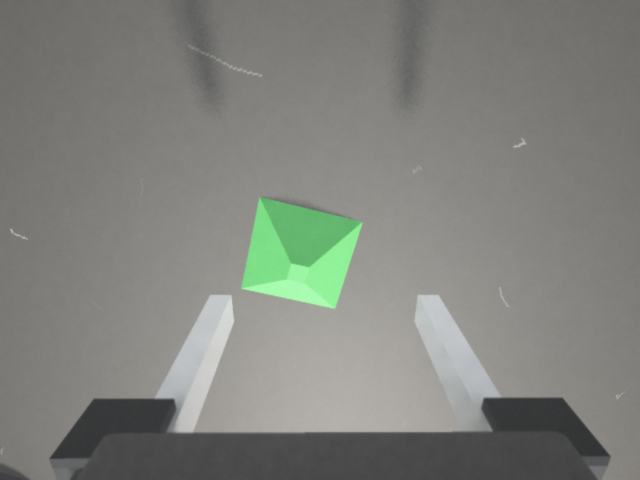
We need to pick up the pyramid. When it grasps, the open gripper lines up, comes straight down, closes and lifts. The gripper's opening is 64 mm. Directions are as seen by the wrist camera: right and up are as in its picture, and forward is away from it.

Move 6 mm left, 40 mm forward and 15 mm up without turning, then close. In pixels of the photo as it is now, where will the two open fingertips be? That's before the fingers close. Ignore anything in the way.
[242, 257] and [379, 258]

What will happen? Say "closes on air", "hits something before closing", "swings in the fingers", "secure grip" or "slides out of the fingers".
slides out of the fingers

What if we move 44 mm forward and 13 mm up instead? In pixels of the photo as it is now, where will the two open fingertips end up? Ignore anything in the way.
[256, 261] and [390, 261]

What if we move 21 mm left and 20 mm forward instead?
[194, 296] and [350, 297]

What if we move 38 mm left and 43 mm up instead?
[126, 183] and [308, 184]

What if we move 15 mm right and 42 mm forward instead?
[288, 289] and [423, 289]

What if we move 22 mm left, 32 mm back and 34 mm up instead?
[117, 197] and [363, 197]

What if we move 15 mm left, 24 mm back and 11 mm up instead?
[161, 281] and [386, 281]
